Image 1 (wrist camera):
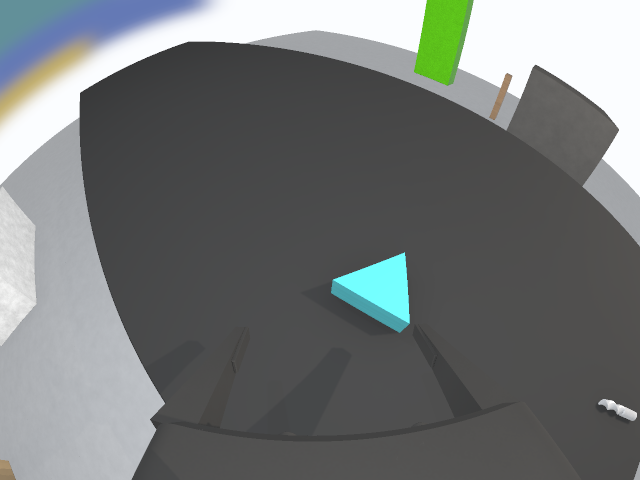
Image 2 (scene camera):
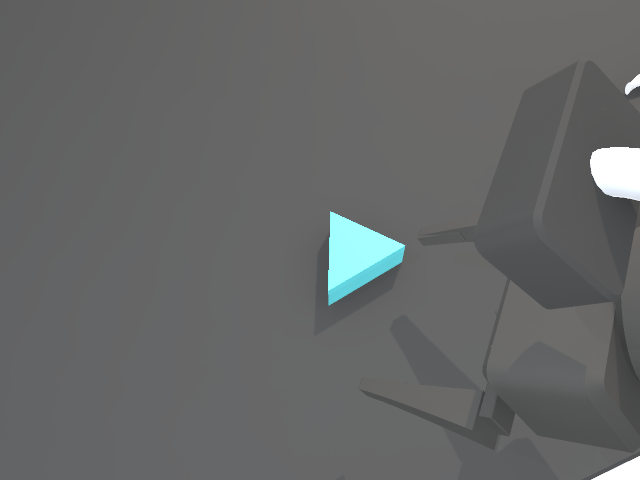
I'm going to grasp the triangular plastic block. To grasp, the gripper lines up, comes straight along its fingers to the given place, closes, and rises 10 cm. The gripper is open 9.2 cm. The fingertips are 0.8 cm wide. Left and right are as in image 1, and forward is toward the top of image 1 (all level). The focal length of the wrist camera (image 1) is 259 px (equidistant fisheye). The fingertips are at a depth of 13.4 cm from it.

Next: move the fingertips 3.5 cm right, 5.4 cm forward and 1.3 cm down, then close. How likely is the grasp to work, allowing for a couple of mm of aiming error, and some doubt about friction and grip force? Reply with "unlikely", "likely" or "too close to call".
unlikely
